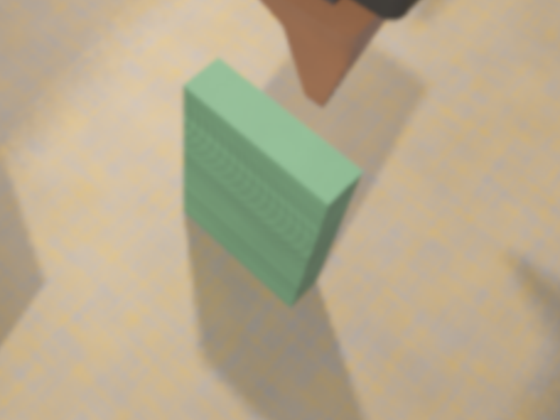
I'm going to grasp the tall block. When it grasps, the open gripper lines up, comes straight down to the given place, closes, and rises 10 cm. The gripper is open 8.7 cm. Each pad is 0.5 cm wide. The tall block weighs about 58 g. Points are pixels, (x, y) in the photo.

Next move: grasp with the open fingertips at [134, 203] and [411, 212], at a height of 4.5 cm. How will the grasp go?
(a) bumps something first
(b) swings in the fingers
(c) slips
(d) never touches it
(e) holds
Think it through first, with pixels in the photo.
Way in: clear.
The fingers overlap it by 3.7 cm from their tips.
Width at the pads: 3.5 cm
Once gripped, the pads press on it head-on.
Weight: about 58 g
Center of mass: [257, 194], 1.0 cm horizontally from the middle of where it's gripped
The pads can hold that.
Answer: e
